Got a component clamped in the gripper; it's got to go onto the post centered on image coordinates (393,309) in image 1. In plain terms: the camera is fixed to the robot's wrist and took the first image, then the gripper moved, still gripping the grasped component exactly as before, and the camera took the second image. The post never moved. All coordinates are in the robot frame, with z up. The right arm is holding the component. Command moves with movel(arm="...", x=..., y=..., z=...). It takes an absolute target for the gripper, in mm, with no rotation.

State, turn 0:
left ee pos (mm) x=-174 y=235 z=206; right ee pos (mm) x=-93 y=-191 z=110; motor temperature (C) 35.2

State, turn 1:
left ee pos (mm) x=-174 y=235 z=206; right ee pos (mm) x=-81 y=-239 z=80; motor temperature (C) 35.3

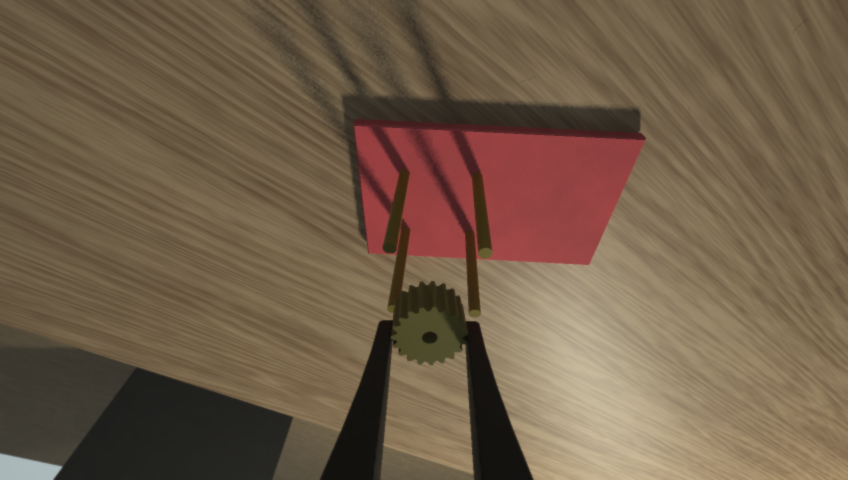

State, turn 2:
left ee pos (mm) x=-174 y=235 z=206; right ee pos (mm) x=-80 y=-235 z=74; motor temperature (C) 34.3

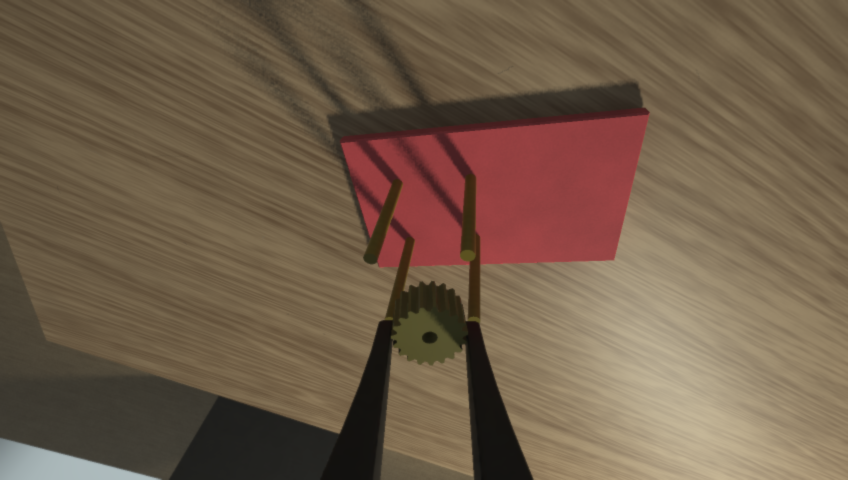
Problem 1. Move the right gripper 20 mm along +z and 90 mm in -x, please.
movel(arm="right", x=-170, y=-235, z=94)
